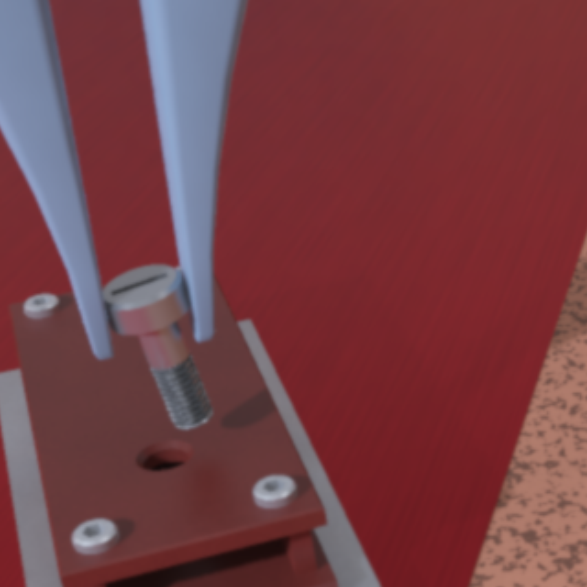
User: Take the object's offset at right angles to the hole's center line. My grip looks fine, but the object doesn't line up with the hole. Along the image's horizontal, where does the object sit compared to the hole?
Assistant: To the right of it.
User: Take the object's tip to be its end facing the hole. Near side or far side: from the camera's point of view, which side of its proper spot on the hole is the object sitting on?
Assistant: Far side
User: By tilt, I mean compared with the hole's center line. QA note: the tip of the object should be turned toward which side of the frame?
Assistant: Left
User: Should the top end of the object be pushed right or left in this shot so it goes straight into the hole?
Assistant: Right.
